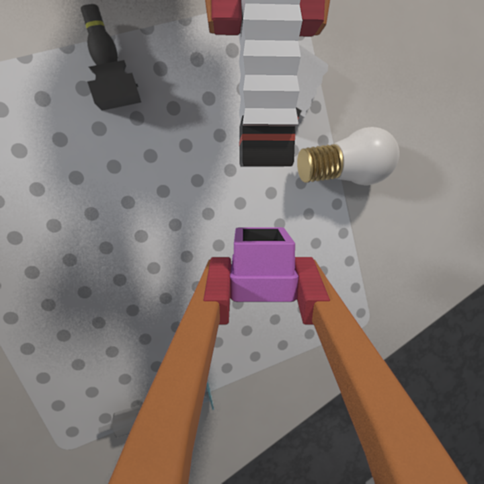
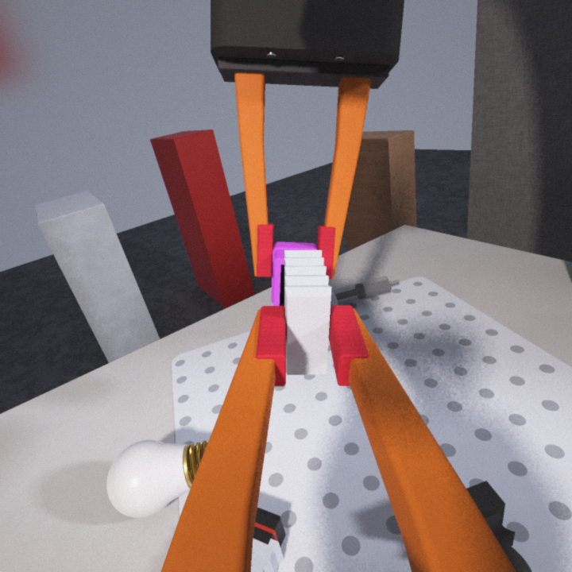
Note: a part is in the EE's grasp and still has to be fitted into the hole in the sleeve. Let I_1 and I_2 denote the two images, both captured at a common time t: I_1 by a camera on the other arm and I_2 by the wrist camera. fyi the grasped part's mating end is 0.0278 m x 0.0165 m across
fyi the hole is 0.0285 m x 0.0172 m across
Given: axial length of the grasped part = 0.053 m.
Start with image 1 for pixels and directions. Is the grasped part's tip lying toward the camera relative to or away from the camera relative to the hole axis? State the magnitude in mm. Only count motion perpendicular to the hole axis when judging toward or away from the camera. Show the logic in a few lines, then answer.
Image 1: leading end at (263, 166), hole at (262, 234)
Image 2: leading end at (301, 276), hole at (294, 287)
Let g be the gap along the axis, d the offset away from image 1's camera, and s the offset to the right in image 1
s ≈ 0.2 mm
In image 1 it looks 24.2 mm out along the axis: 0.98 g + 0.2 d = 24.2
In image 2 it looks -5.2 mm out along the axis: 0.45 g + 0.88 d - 0.16 s = -5.2
Solving: g = 28.9 mm, d = -20.7 mm
So: toward, 20.7 mm
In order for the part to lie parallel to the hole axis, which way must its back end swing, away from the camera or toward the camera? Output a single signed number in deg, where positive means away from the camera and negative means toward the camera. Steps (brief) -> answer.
Leading end at (263, 166)
50 mm back along its center line: (265, 8)
If it were straight, that would be at (265, 8)
The difference has a component of 0.0 px away from the camera
At about 1.52 px/mm, that's 0.0 / 1.52 = 0.0 mm
Its back end leans asin(0.0 / 50) = 0° that way
So: 0
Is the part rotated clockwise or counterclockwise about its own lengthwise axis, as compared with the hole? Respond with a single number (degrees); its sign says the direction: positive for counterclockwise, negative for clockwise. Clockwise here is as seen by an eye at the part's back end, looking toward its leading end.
+2
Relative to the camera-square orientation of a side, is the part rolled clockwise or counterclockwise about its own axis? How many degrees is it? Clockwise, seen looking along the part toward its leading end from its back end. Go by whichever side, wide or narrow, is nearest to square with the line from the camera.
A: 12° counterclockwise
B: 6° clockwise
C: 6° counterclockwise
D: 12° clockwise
C
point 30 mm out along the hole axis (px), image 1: (263, 164)
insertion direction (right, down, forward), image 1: [0.00, 0.98, 0.22]
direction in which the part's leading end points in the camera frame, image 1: [0.00, 0.98, 0.22]
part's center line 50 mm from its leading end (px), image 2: (307, 333)
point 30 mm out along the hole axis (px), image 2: (296, 314)
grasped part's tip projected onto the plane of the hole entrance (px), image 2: (298, 254)
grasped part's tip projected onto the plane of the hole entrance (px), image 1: (262, 245)
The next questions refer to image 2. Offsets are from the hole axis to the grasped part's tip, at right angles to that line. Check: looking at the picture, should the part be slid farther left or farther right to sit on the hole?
Farther left
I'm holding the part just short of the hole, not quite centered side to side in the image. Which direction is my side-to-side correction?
Leftward.
